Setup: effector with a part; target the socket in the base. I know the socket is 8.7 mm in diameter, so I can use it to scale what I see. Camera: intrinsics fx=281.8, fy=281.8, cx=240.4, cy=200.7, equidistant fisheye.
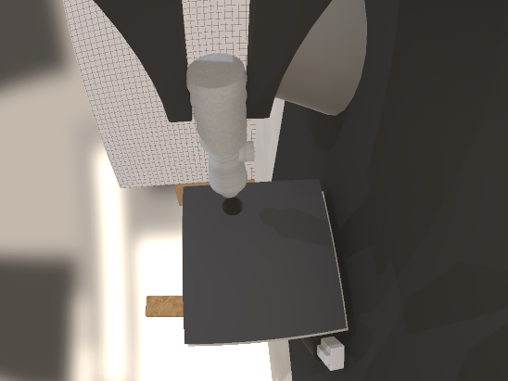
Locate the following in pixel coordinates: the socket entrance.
x=232, y=205
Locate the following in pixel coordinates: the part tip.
x=229, y=189
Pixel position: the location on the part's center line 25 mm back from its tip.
x=225, y=153
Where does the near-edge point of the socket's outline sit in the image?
x=233, y=214
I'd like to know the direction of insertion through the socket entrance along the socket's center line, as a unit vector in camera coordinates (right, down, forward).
[-0.01, 0.45, 0.89]
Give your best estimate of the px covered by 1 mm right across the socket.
2.2
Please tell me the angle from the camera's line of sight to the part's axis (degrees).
27
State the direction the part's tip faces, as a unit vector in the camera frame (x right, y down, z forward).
[0.02, 0.41, 0.91]
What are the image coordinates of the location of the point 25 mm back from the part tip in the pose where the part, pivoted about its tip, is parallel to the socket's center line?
x=227, y=150
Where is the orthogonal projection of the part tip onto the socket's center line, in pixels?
x=232, y=188
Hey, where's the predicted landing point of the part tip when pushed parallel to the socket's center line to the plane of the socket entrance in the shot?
x=230, y=205
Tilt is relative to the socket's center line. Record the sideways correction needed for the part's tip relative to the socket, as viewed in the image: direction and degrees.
Left, 2°
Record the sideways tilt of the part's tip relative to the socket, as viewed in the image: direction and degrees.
Right, 2°
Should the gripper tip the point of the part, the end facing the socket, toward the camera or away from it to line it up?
Toward the camera
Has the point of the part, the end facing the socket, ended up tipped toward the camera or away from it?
Away from it
